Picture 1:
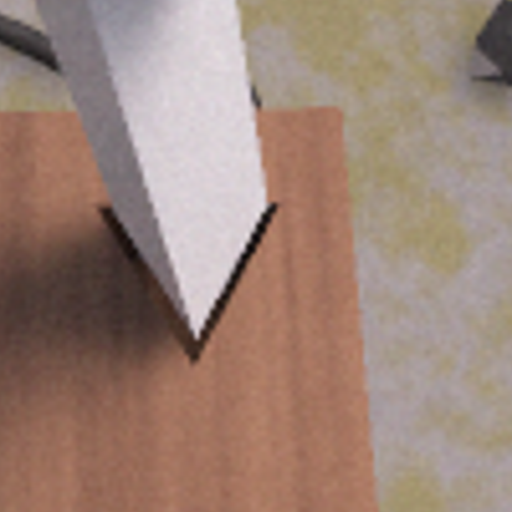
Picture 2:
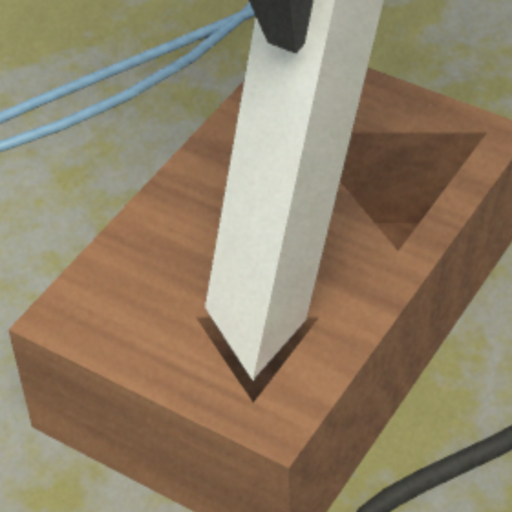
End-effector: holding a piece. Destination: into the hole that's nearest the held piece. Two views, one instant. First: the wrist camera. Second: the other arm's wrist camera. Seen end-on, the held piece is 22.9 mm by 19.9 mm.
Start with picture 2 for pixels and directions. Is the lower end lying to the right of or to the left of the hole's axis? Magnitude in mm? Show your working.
Lower end at (254, 335), hole at (256, 344)
Gap along the axis ≈ 3.7 mm
Pushed straight in, it lands at (255, 345)
Its miss has a component of 0.7 px to the left
Scale that way ≈ 4.47 px/mm
Offset = 0.7 / 4.47 = 0.2 mm
Answer: 0.2 mm left
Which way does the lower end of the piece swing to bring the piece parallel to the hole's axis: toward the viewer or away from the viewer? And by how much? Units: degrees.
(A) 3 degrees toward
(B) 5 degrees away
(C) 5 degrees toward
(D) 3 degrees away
D
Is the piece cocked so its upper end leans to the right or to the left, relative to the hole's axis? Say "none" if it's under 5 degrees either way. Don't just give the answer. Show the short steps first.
Lower end at (254, 335)
50 mm back along its center line: (290, 165)
If it were straight, that would be at (245, 172)
The difference has a component of 45.5 px to the right
At about 5.04 px/mm, that's 45.5 / 5.04 = 9.0 mm
Its upper end leans asin(9.0 / 50) = 10° that way, so its lower end points to the left
Answer: Right
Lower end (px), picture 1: (192, 250)
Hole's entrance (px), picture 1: (189, 256)
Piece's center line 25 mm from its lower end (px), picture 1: (172, 181)
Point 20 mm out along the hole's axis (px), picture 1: (195, 220)
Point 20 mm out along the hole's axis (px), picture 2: (252, 285)
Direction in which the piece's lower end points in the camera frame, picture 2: [-0.15, 0.72, 0.68]
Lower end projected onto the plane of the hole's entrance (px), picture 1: (191, 256)
